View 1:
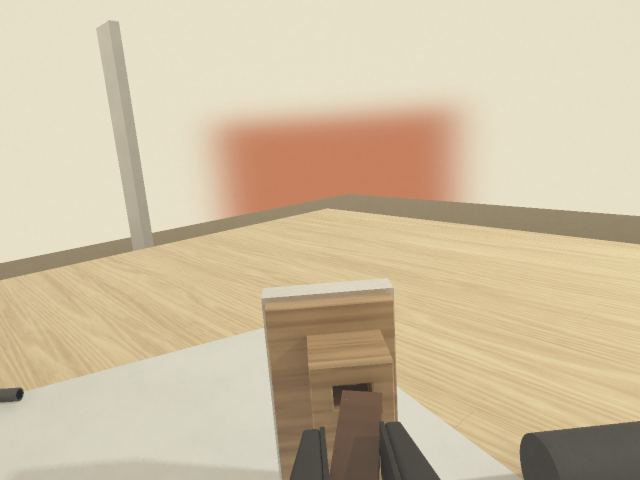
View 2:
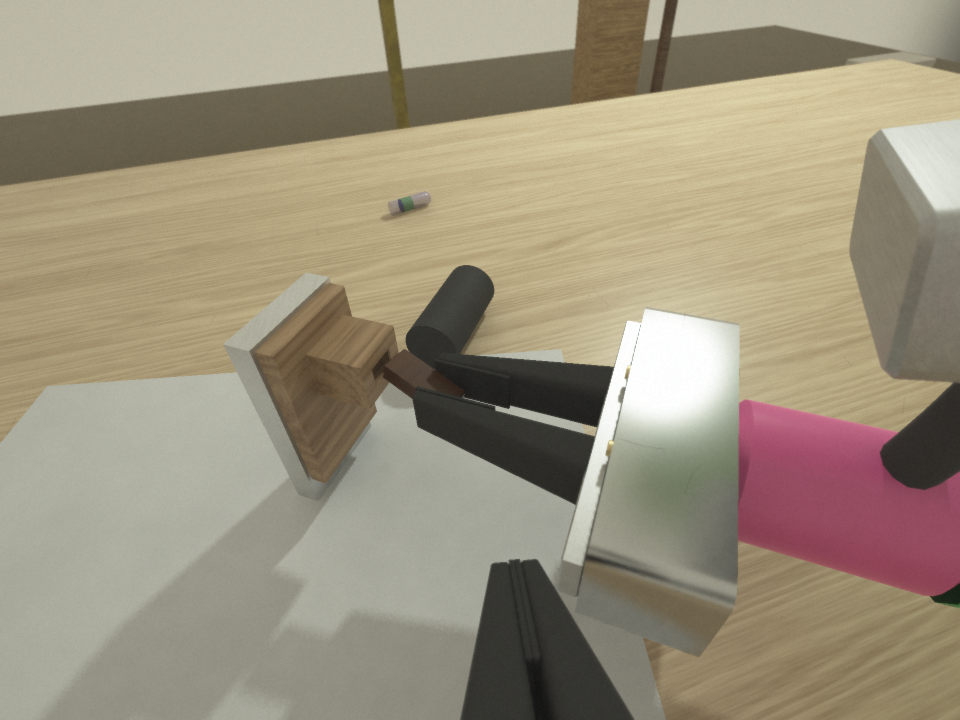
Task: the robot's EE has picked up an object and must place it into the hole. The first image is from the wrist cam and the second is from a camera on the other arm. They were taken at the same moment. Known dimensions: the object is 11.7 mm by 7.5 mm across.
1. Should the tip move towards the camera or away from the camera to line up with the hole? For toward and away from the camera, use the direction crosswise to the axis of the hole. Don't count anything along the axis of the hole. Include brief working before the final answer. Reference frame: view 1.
View 1: tip at (362, 399), hole at (352, 397)
View 2: tip at (393, 362), hole at (382, 367)
Let g be the gap along the axis, d the offset away from view 1's camera, and s the offset to the right in view 1
s ≈ 2.8 mm
In view 1 it looks 1.2 mm out along the axis: 0.54 g + 0.84 d - 0.01 s = 1.2
In view 2 it looks 3.4 mm out along the axis: 0.89 g + 0.39 d + 0.25 s = 3.4
Solving: g = 3.3 mm, d = -0.7 mm
Answer: away

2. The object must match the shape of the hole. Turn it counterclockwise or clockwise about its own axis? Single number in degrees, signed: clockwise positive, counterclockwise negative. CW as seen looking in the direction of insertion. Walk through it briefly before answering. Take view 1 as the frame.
Across its tip, its midline runs from (344, 397) to (381, 400)
Matched to the hole, that would run from (344, 397) to (381, 400)
So it's rolled about 0°
Answer: 0

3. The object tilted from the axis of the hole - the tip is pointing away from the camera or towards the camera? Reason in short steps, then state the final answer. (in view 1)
Tip at (362, 399)
20 mm back along its center line: (356, 460)
If it were straight, that would be at (373, 443)
The difference has a component of 15.6 px away from the camera
At about 3.37 px/mm, that's 15.6 / 3.37 = 4.6 mm
Its tail end leans asin(4.6 / 20) = 13° that way, so its tip points towards the camera
Answer: towards

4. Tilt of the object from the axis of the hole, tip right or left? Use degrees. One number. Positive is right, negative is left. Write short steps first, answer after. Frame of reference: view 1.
Tip at (362, 399)
20 mm back along its center line: (356, 460)
If it were straight, that would be at (373, 443)
The difference has a component of 20.7 px left
At about 3.9 px/mm, that's 20.7 / 3.9 = 5.3 mm
Its tail end leans asin(5.3 / 20) = 15° that way, so its tip points right
Answer: 15
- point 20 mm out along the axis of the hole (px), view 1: (362, 439)
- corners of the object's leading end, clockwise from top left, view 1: (344, 390), (380, 392), (381, 408), (345, 405)
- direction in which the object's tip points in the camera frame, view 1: [0.16, -0.49, 0.85]
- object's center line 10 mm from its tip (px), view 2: (413, 376)
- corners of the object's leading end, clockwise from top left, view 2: (384, 364), (403, 349), (401, 360), (383, 375)
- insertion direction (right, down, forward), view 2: [-0.93, -0.21, 0.29]
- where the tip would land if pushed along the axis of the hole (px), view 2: (385, 360)
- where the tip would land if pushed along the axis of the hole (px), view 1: (361, 392)

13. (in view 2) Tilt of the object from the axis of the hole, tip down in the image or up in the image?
up

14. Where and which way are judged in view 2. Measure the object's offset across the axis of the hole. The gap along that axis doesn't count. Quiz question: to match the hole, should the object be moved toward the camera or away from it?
Toward it

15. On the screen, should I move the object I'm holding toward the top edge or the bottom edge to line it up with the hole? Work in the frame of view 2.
bottom
